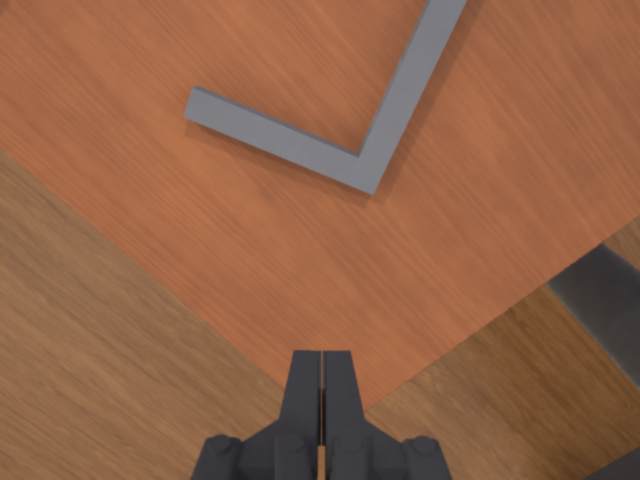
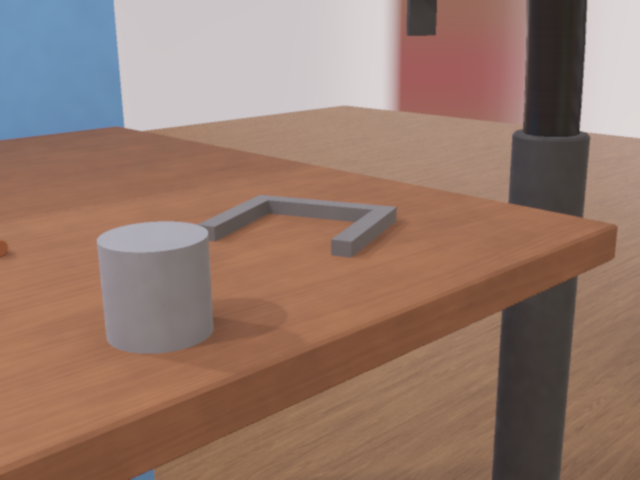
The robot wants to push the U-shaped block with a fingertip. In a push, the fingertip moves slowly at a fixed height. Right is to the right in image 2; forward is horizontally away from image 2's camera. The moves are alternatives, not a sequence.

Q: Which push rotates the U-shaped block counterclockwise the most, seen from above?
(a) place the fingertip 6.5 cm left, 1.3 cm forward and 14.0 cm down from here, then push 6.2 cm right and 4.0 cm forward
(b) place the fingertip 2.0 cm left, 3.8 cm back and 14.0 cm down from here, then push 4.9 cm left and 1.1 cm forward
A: (a)

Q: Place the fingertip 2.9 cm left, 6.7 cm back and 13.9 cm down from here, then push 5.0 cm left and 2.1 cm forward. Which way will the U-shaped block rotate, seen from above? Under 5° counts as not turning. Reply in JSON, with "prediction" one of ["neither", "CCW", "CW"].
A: {"prediction": "CW"}

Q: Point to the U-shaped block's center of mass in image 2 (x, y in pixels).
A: [307, 218]
